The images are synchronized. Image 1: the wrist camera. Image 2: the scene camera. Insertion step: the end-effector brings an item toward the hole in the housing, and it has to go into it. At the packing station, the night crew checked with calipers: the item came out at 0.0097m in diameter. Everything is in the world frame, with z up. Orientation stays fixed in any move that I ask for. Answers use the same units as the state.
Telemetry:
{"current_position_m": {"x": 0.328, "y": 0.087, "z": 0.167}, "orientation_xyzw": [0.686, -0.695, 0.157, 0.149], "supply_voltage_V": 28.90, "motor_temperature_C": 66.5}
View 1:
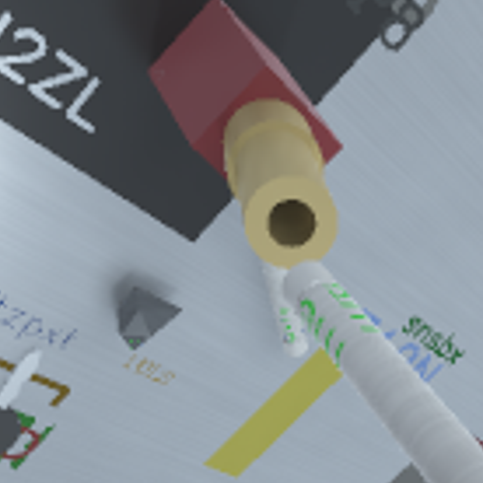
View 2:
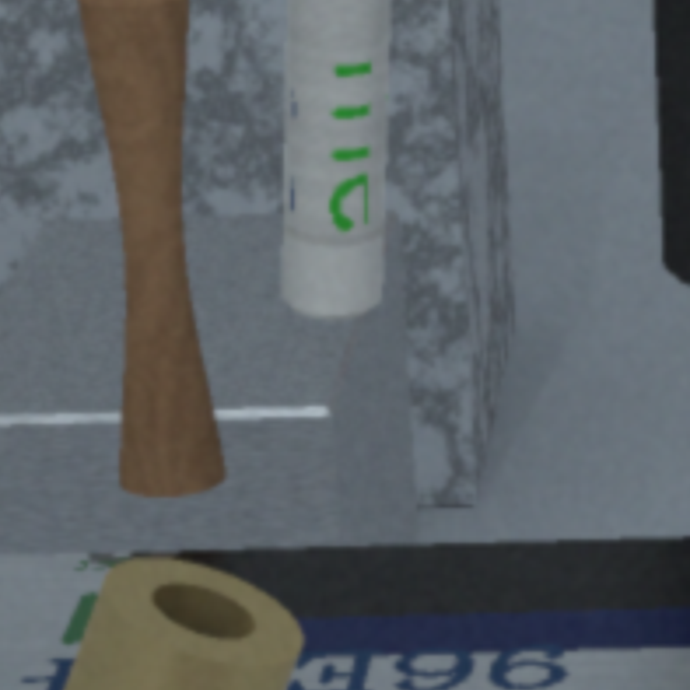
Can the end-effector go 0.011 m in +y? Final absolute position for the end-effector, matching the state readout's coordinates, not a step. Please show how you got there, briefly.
Now at {"x": 0.328, "y": 0.087, "z": 0.167}
Move by {"x": 0.000, "y": 0.011, "z": 0.000}
x: 0.328 + 0.000 = 0.328
y: 0.087 + 0.011 = 0.098
z: 0.167 + 0.000 = 0.167
Answer: {"x": 0.328, "y": 0.098, "z": 0.167}
